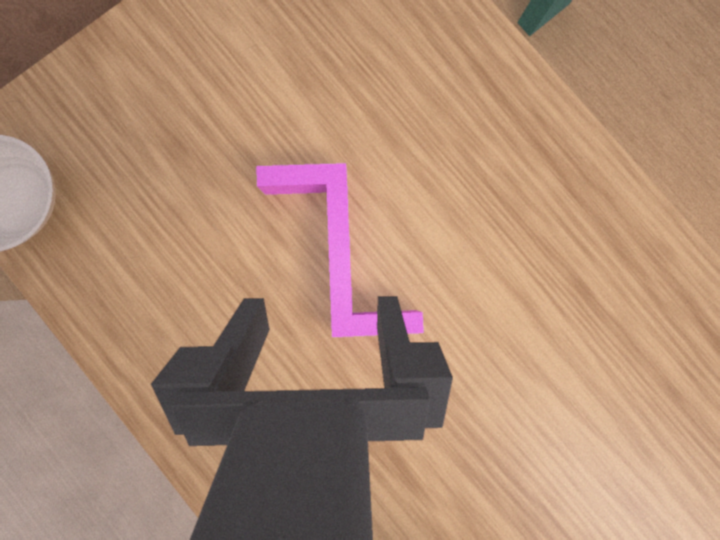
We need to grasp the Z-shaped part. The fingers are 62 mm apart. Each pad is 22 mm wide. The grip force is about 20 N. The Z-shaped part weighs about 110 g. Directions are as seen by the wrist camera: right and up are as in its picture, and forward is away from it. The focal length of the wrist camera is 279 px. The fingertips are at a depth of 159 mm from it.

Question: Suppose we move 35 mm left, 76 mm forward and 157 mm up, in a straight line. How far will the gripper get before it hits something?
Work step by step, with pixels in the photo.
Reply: Path of the gripper's tip: (322, 311) to (292, 112)
Height above the table: 109 mm to 41 mm
Nothing is in the way.
Answer: All the way

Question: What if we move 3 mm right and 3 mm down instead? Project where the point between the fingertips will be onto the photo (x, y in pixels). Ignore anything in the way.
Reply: (327, 316)

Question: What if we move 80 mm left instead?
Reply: (182, 311)

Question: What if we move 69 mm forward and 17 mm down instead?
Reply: (333, 319)

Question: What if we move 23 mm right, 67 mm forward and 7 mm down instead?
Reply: (362, 307)

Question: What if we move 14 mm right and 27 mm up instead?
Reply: (347, 264)

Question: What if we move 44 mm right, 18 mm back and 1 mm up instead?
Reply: (403, 315)

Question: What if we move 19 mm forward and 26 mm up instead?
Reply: (326, 267)

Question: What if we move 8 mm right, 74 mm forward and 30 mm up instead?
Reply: (344, 262)
